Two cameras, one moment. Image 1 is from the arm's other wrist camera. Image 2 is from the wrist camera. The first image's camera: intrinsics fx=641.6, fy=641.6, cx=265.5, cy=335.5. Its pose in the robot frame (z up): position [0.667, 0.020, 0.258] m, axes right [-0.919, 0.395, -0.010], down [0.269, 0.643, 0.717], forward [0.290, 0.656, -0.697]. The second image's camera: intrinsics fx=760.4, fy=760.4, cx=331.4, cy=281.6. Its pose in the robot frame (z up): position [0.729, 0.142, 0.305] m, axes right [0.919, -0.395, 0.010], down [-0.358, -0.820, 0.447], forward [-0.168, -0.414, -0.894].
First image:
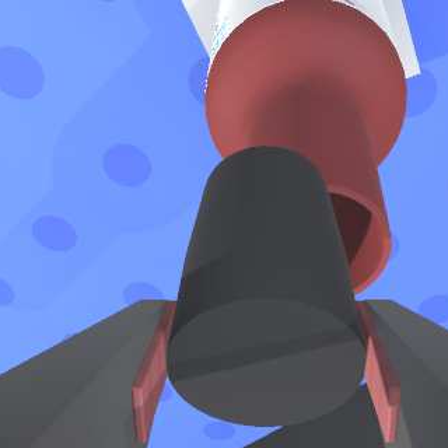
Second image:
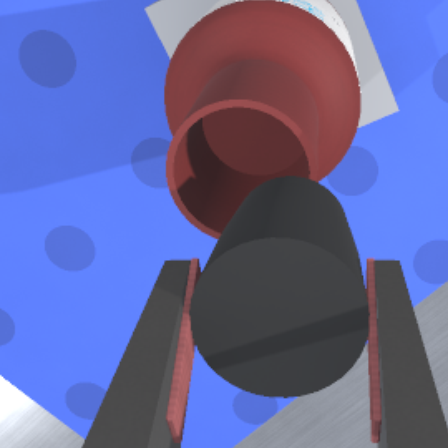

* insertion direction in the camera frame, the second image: [-0.01, -0.45, 0.89]
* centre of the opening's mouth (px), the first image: (315, 250)

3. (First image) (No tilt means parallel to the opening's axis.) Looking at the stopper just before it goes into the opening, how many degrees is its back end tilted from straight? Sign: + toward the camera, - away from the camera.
-1.7°

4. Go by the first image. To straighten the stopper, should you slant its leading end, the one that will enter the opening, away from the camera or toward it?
away
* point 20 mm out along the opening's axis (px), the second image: (231, 209)
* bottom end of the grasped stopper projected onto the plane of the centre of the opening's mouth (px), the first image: (266, 199)
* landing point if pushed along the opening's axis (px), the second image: (292, 229)
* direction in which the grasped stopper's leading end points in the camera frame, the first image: [0.00, -0.74, 0.68]
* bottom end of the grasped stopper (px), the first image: (265, 201)
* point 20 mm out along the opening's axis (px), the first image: (319, 316)

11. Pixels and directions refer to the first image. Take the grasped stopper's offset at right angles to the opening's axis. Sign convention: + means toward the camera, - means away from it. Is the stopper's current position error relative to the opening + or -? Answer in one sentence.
The error is +.
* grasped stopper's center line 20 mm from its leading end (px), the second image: (287, 266)
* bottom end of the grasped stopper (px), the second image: (291, 230)
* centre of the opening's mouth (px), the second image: (241, 175)
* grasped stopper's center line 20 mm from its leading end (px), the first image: (265, 269)
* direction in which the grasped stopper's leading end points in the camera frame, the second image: [0.00, -0.42, 0.91]
